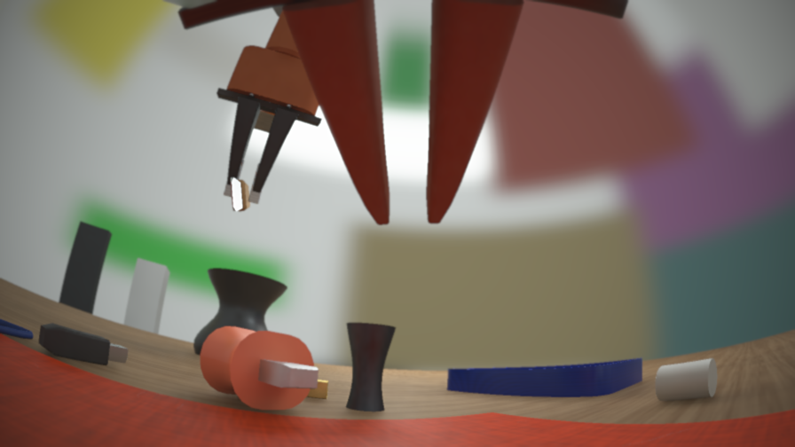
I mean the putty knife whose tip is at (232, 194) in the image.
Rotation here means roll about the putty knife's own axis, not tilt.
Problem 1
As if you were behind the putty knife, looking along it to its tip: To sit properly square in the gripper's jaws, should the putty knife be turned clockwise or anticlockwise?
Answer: anticlockwise
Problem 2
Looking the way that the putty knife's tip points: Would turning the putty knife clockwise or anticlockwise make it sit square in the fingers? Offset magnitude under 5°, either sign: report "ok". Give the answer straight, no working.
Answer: anticlockwise
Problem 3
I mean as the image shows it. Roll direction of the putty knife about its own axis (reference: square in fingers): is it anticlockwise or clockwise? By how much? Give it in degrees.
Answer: 20° anticlockwise
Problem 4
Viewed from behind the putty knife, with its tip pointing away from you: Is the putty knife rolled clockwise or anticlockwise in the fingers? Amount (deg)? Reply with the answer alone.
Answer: 20° clockwise
